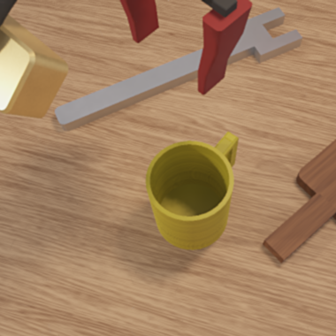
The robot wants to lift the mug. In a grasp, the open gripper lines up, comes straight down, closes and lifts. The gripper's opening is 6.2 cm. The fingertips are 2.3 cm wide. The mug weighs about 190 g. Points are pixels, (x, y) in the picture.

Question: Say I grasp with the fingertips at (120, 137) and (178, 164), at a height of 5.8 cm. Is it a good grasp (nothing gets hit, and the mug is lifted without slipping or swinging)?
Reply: No
